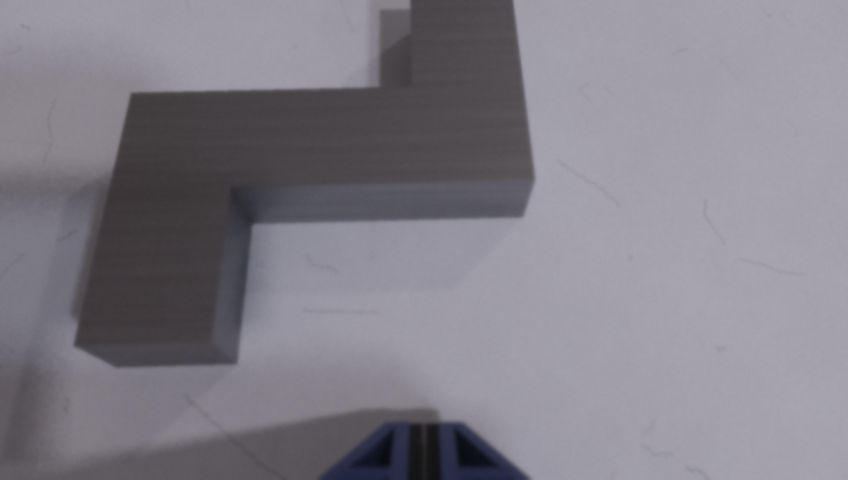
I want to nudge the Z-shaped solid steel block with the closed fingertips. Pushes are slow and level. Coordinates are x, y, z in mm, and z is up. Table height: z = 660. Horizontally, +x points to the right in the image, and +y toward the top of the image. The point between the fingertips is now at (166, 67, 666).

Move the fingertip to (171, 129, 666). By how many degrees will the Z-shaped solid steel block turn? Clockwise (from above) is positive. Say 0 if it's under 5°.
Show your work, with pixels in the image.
The push goes from (424, 441) to (443, 138).
In the image, it goes mostly up.
The center of mass is at (331, 156). Projected to the push's height, it's at (332, 161).
The push's line passes right of the center of mass.
Pushing up, right of the center of mass, turns it counterclockwise.
Answer: -20
